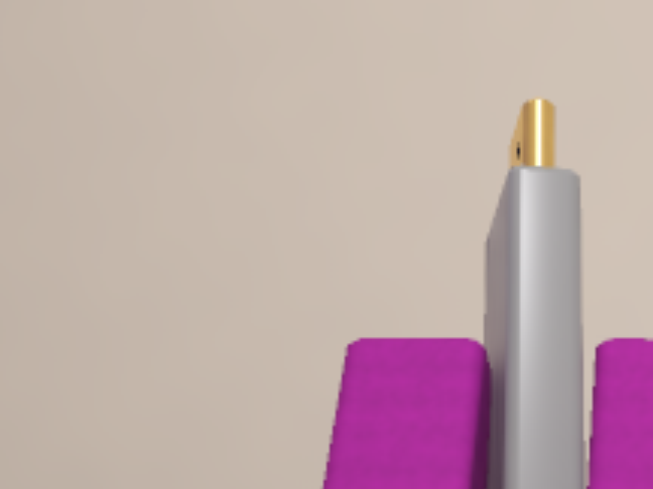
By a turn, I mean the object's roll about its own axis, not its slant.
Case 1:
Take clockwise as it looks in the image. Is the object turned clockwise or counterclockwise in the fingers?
clockwise
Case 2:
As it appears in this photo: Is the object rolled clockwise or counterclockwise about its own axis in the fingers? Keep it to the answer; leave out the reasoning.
clockwise
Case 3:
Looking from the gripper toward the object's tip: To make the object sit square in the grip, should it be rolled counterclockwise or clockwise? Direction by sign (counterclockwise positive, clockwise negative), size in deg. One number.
15
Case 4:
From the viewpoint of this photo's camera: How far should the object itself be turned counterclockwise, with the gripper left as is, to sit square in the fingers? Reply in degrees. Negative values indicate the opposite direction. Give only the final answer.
15
